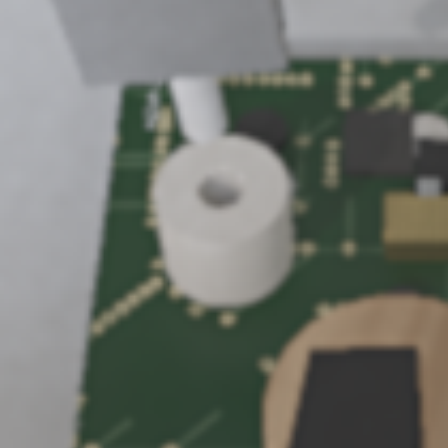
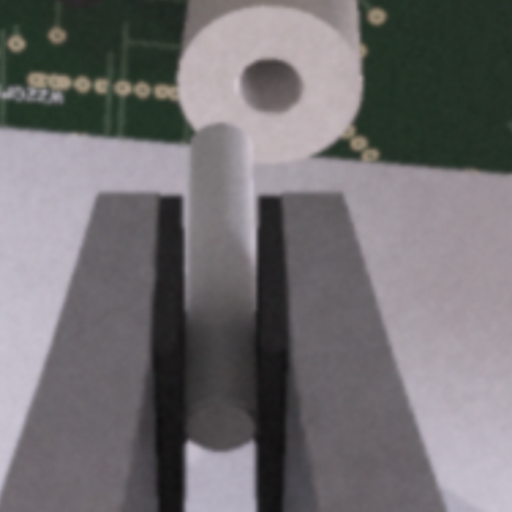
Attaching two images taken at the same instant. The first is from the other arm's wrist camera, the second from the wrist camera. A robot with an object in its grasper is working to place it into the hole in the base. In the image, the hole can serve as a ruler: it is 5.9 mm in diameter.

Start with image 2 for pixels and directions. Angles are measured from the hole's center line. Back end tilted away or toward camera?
away
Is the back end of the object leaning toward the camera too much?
No
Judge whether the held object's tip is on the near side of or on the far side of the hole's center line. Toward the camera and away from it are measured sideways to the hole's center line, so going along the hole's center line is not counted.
Far side
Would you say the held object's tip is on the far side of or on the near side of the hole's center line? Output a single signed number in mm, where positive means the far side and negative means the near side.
2
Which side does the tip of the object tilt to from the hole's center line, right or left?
Left
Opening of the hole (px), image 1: [221, 188]
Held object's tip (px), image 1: [205, 126]
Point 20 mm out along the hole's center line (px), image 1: [208, 89]
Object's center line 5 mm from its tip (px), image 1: [199, 103]
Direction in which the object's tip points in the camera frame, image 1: [0.04, 0.59, 0.81]
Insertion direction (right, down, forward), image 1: [-0.02, 0.64, 0.77]
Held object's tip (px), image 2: [220, 145]
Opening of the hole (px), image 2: [269, 86]
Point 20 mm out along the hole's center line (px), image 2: [264, 218]
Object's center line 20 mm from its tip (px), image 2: [220, 305]
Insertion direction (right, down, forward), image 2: [0.05, -0.47, 0.88]
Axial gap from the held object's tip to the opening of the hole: 8 mm
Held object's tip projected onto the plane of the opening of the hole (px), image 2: [224, 98]
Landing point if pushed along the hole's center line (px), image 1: [210, 163]
